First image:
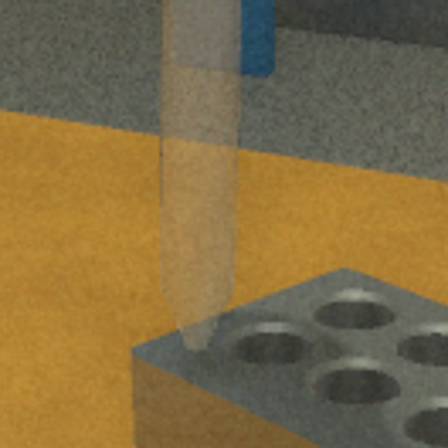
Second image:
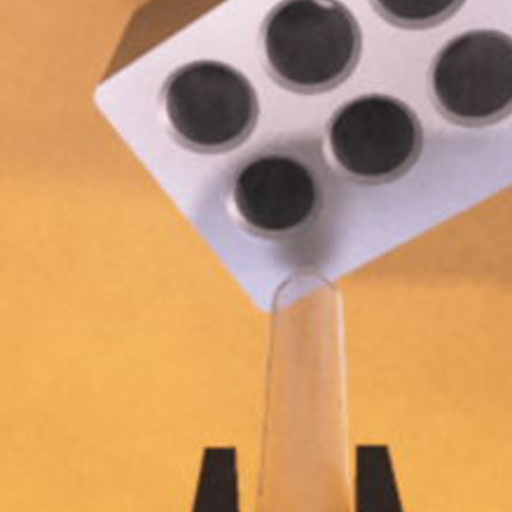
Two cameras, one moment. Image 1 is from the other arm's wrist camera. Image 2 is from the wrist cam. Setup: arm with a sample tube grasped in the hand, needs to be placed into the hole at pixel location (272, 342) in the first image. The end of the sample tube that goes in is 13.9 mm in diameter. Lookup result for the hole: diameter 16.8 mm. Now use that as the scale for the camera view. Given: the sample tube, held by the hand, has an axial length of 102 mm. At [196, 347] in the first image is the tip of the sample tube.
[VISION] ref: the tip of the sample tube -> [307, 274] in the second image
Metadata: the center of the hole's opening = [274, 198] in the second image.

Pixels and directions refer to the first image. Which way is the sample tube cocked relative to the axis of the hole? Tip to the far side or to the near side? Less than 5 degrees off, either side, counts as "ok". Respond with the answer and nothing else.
ok
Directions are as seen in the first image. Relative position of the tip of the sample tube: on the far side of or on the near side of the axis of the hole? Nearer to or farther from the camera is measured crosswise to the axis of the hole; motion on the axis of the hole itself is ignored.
Near side
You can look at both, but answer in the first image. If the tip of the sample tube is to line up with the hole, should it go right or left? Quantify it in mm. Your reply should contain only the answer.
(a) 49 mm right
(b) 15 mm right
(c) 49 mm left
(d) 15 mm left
b
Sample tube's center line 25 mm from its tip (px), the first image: [198, 222]
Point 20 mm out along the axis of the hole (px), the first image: [271, 247]
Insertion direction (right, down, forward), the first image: [0.00, 0.87, 0.50]
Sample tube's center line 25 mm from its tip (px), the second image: [306, 339]
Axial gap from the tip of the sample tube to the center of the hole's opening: 4 mm
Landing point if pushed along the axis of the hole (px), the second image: [307, 265]
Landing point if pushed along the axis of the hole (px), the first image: [196, 364]
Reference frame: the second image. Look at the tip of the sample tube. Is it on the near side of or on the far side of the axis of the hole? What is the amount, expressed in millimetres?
16 mm to the far side
